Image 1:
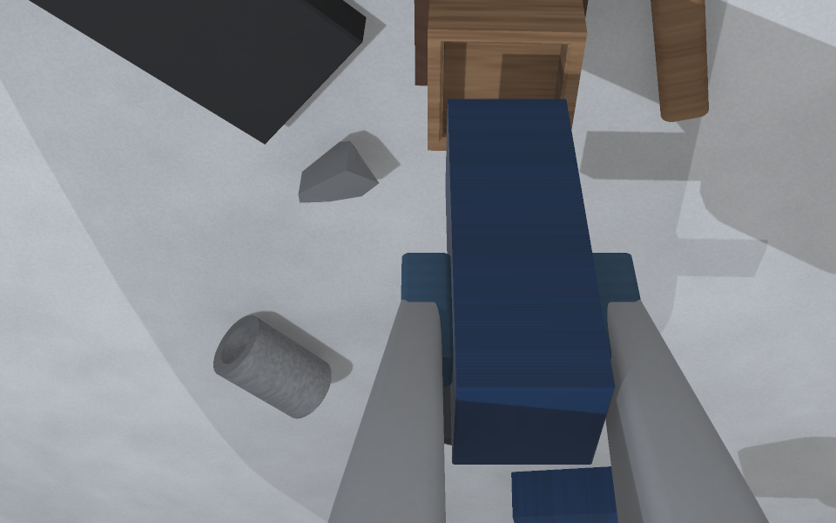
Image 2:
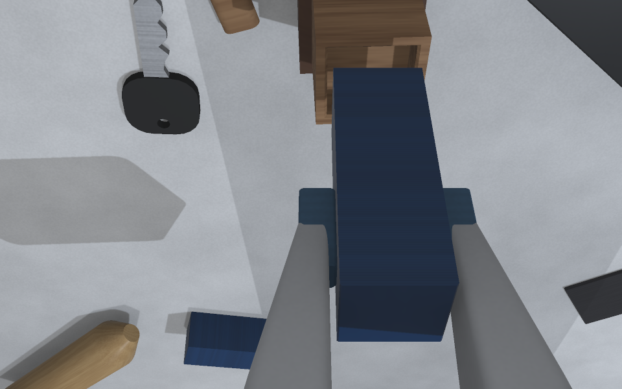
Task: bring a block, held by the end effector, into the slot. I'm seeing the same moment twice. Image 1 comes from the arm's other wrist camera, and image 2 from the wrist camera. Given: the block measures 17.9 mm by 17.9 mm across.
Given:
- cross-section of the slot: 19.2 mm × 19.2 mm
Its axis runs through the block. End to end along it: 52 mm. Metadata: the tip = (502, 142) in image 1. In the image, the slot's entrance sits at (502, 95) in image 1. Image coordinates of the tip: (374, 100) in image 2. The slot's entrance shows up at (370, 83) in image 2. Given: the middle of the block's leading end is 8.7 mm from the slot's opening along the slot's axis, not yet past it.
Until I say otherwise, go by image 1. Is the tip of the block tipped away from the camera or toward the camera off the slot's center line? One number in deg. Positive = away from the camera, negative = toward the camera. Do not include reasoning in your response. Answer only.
-1
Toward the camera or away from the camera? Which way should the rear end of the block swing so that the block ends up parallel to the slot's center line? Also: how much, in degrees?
toward, 1°
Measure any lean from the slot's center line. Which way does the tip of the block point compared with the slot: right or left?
Left
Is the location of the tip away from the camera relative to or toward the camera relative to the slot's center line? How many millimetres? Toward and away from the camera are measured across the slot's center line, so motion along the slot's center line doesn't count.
away, 3 mm
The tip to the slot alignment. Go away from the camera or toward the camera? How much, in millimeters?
toward, 3 mm
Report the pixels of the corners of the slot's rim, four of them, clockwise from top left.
(444, 44), (568, 46), (554, 142), (442, 139)
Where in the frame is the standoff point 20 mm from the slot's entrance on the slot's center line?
(504, 179)
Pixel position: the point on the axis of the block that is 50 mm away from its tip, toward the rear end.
(527, 417)
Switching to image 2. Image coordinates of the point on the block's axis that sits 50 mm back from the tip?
(393, 305)
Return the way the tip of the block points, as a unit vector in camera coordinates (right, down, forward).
[0.00, -0.76, 0.65]
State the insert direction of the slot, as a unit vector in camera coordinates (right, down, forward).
[-0.04, -0.77, 0.64]
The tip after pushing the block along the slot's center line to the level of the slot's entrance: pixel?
(370, 74)
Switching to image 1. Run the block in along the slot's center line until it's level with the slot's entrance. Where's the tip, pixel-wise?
(501, 108)
